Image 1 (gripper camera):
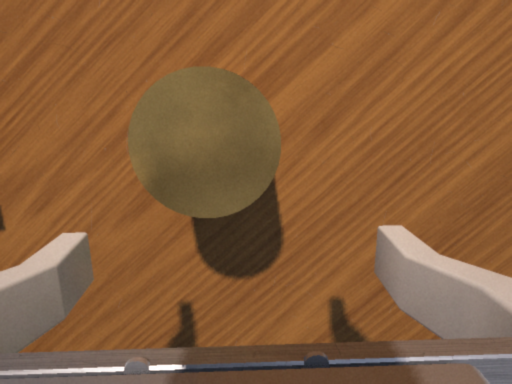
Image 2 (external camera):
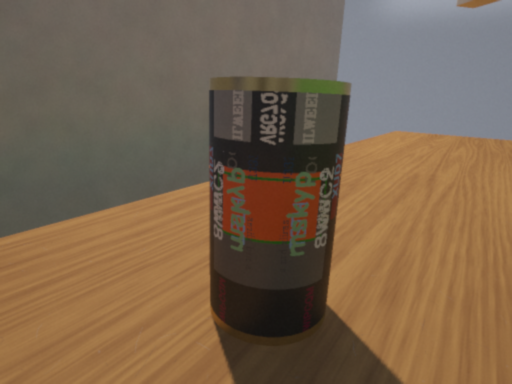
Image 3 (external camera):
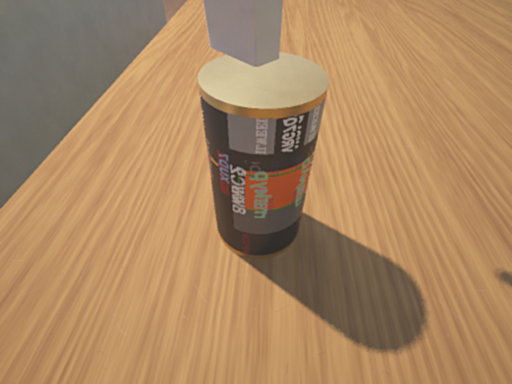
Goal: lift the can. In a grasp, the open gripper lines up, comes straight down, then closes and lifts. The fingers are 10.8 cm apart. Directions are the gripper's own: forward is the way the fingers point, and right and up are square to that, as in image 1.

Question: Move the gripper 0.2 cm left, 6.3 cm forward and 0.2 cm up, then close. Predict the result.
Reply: It slips out as the fingers close.

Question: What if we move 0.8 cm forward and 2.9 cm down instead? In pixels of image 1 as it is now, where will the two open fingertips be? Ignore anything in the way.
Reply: [106, 314] and [364, 306]

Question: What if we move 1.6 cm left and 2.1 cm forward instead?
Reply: [71, 235] and [323, 229]

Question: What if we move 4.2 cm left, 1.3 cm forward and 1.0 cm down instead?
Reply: [3, 267] and [265, 260]

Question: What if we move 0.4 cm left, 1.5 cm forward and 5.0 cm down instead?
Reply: [107, 344] and [347, 337]
